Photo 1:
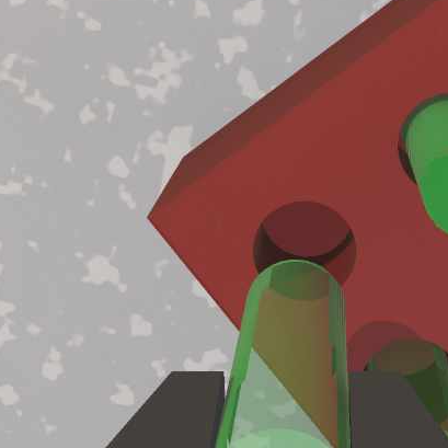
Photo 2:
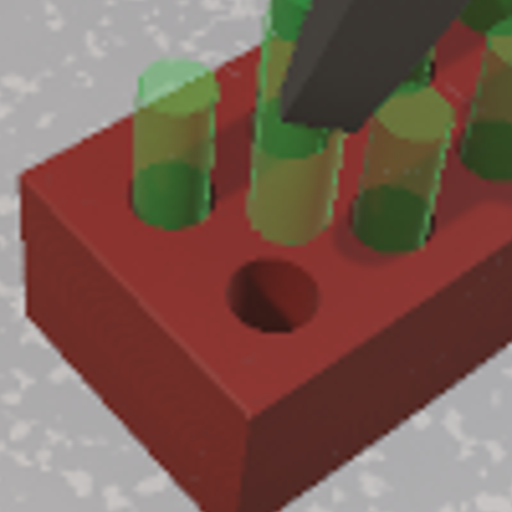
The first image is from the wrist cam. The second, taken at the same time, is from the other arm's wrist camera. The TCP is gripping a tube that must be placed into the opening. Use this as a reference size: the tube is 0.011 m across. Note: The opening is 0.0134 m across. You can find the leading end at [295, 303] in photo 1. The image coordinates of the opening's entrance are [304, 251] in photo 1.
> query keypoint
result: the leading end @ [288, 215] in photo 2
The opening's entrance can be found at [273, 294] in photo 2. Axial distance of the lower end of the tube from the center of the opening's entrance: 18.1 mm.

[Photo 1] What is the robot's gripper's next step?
It's lined up and straight, so slide it straight in.

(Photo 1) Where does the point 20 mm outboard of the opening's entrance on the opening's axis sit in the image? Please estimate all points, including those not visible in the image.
[300, 305]

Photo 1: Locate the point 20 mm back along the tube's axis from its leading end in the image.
[289, 377]

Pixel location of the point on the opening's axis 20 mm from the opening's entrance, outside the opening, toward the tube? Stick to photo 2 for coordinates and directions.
[286, 203]

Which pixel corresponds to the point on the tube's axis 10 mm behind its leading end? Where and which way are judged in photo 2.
[295, 165]

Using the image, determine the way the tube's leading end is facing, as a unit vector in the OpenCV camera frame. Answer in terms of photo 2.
[-0.03, 0.70, 0.72]

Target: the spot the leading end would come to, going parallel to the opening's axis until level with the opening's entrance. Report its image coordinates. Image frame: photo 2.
[276, 298]

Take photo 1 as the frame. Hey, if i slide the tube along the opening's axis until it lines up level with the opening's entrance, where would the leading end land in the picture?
[299, 254]

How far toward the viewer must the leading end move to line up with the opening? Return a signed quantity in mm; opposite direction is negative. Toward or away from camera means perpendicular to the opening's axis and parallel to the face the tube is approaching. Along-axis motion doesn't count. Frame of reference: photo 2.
-1

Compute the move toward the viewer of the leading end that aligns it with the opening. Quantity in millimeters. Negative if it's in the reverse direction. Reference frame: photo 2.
-1
